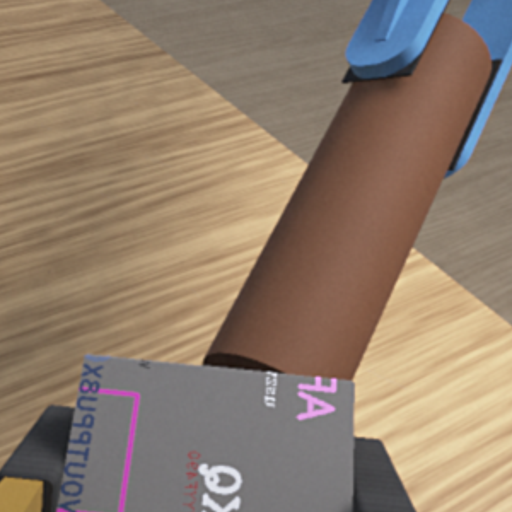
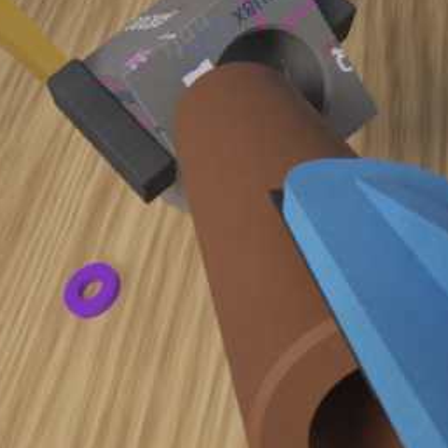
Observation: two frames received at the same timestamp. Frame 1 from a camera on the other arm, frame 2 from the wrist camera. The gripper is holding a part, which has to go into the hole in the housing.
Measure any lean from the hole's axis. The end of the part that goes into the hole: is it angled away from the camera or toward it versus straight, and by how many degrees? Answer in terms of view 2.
Away from the camera, 16°

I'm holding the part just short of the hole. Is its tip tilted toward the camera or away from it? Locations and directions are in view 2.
Away from the camera.

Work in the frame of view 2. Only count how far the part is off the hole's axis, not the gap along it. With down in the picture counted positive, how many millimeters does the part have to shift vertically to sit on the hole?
-8.6 mm

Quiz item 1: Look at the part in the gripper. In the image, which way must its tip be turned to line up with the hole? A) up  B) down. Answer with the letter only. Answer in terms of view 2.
B

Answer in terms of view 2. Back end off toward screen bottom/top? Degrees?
Toward screen bottom, 14°

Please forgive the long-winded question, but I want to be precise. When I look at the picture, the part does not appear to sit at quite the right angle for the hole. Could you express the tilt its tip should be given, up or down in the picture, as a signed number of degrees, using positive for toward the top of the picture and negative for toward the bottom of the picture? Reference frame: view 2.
-14°

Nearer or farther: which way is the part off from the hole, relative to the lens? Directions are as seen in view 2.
Nearer

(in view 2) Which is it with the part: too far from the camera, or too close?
Too close to the camera, 10.1 mm.
